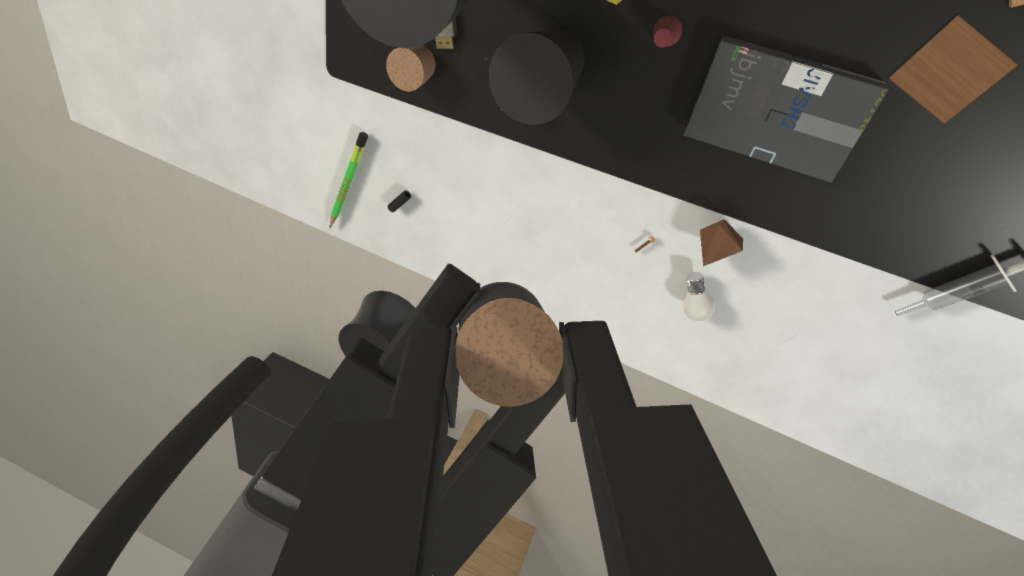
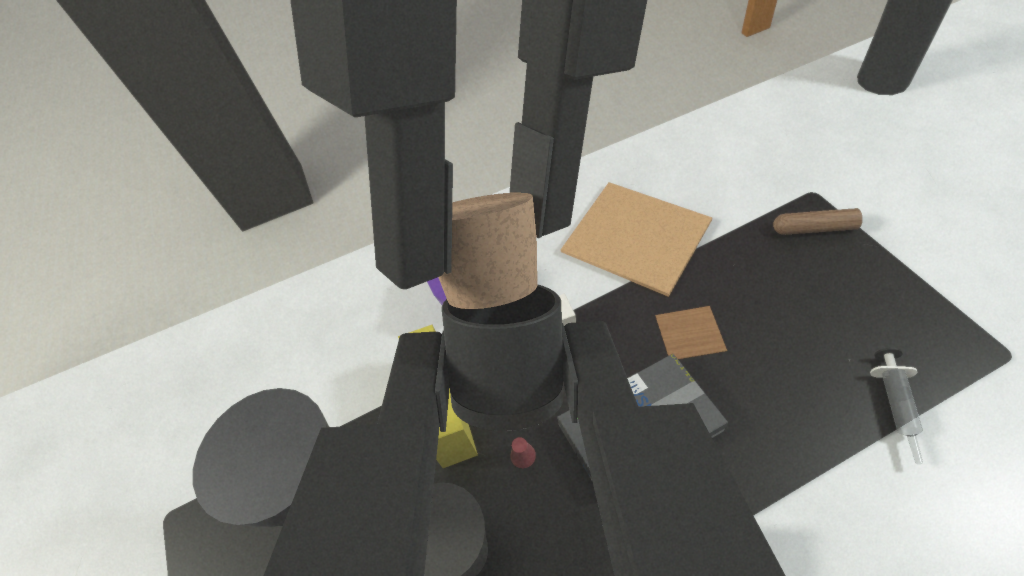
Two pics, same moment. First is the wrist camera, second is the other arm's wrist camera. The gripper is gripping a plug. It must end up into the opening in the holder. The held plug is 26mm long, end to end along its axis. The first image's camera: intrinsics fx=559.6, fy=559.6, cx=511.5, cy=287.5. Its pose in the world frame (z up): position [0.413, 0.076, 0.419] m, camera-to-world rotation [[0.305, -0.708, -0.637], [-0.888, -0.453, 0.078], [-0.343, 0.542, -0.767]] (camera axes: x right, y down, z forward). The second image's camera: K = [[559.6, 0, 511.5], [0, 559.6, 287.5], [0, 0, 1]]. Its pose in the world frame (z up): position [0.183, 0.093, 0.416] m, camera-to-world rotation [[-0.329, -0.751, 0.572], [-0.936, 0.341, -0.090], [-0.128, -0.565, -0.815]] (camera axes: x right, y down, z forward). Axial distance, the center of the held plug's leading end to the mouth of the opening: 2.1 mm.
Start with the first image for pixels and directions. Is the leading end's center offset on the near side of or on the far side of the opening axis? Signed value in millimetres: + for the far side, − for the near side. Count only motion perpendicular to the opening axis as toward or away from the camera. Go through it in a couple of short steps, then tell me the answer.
The first image: leading end at (508, 338), opening at (508, 347)
The second image: leading end at (492, 291), opening at (501, 301)
Let g be the gap along the axis, d the offset away from the first image's camera, and s the offset to the right in the first image
s ≈ 1.0 mm
In the first image it looks -3.1 mm out along the axis: 0.31 g + 0.95 d - 0.01 s = -3.1
In the second image it looks 3.2 mm out along the axis: 0.92 g - 0.24 d + 0.29 s = 3.2
Solving: g = 2.1 mm, d = -3.9 mm
Final answer: -3.9
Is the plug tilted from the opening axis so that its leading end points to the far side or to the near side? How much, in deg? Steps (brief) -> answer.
If it were straight, the plug would be seen about 17° from end-on
It's seen about 10° from end-on
Its back end leans 17 - 10 = 7° to the near side, so its leading end points to the far side
Final answer: 7° to the far side
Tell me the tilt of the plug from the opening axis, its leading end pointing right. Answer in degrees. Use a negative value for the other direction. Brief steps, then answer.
Leading end at (508, 338)
20 mm back along its center line: (509, 349)
If it were straight, that would be at (513, 356)
The difference has a component of 2.6 px left
At about 3.26 px/mm, that's 2.6 / 3.26 = 0.8 mm
Its back end leans asin(0.8 / 20) = 2° that way, so its leading end points right
Final answer: 2
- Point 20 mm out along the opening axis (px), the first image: (513, 367)
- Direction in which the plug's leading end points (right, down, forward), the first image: [-0.01, -0.08, 1.00]
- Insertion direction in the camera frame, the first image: [-0.08, -0.20, 0.98]
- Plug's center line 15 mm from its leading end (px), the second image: (482, 242)
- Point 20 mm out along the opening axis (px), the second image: (497, 235)
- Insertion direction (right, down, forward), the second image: [0.05, 0.93, 0.36]
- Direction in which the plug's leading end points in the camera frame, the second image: [0.17, 0.93, 0.31]
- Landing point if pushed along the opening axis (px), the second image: (493, 298)
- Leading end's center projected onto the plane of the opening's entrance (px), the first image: (508, 336)
